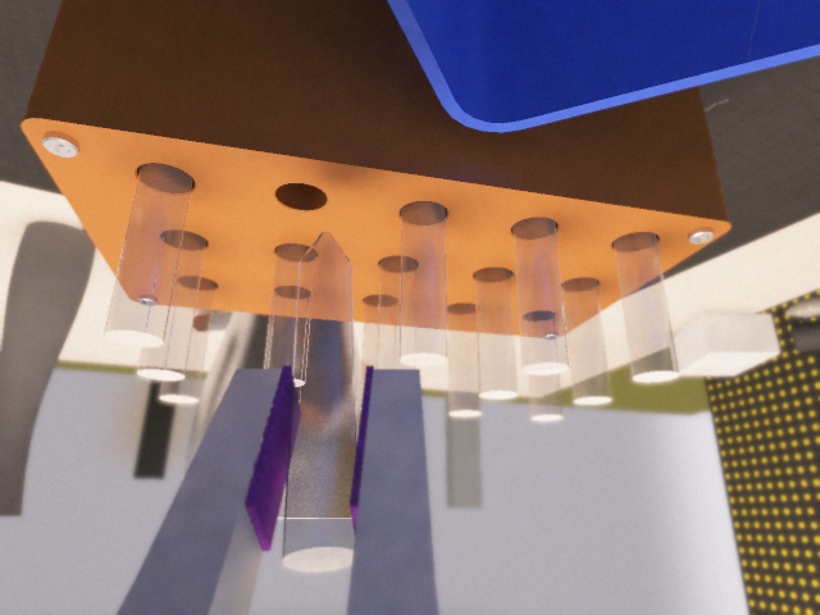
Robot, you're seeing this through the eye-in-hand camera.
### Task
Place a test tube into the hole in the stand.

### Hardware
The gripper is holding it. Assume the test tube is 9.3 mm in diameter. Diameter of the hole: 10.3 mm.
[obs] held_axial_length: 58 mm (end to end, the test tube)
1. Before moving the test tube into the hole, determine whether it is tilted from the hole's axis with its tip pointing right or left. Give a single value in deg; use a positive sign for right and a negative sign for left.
-2

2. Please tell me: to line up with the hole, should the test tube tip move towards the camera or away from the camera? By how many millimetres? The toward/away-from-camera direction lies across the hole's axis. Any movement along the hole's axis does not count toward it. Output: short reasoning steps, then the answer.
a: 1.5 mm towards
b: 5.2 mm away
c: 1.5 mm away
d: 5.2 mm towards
Tip at [326, 236], hole at [301, 198]
Gap along the axis ≈ 10.7 mm
Pushed straight in, it lands at [329, 187]
Its miss has a component of 14.4 px towards the camera
Scale that way ≈ 2.75 px/mm
Offset = 14.4 / 2.75 = 5.2 mm
So: b

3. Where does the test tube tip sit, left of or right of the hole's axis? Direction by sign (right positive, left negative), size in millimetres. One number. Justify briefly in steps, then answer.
Tip at [326, 236], hole at [301, 198]
Gap along the axis ≈ 10.7 mm
Pushed straight in, it lands at [329, 187]
Its miss has a component of 27.0 px right
Scale that way ≈ 5.16 px/mm
Offset = 27.0 / 5.16 = 5.2 mm
So: 5.2

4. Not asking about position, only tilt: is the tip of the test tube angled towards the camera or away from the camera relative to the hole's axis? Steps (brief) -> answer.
If it were straight, the test tube would be seen about 62° from end-on
It's seen about 42° from end-on
Its tail end leans 62 - 42 = 20° towards the camera, so its tip points away from the camera
So: away

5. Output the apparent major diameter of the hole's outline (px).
52 px

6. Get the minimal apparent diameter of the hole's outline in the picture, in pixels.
27 px

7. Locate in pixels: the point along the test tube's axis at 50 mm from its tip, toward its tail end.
[322, 496]

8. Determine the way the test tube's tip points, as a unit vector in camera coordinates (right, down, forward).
[-0.10, -0.75, 0.65]
